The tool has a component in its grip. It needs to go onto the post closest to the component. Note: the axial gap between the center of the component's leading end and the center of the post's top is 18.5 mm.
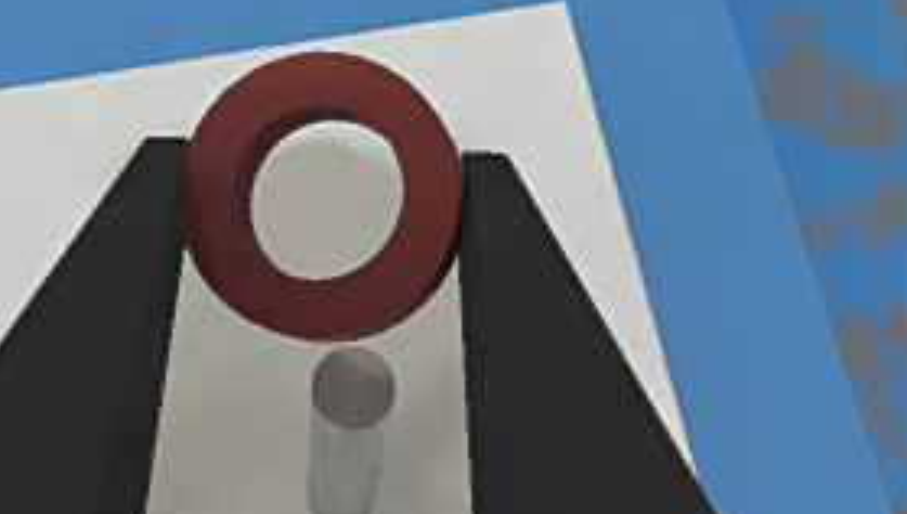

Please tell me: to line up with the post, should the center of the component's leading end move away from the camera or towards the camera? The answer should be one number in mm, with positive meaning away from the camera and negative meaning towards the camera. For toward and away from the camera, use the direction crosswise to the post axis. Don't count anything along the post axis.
-8

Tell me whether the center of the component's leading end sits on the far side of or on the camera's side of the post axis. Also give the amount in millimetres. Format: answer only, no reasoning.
Far side, 8 mm

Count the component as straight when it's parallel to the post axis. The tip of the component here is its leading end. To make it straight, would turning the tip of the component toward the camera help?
Yes

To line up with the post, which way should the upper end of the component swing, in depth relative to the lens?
Away from the lens

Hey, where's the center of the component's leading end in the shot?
(332, 203)

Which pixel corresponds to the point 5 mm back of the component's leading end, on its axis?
(318, 192)

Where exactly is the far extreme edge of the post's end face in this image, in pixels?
(356, 345)

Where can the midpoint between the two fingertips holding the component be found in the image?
(324, 182)

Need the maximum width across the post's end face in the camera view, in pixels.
85 px

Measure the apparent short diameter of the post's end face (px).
83 px

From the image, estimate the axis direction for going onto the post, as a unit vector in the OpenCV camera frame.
[-0.02, 0.49, 0.87]

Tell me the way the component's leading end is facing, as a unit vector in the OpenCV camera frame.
[0.18, 0.29, 0.94]

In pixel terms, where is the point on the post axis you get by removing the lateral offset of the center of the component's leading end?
(362, 314)

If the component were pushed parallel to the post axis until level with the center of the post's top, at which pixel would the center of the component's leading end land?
(327, 286)

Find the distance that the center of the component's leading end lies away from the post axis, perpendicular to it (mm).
8 mm
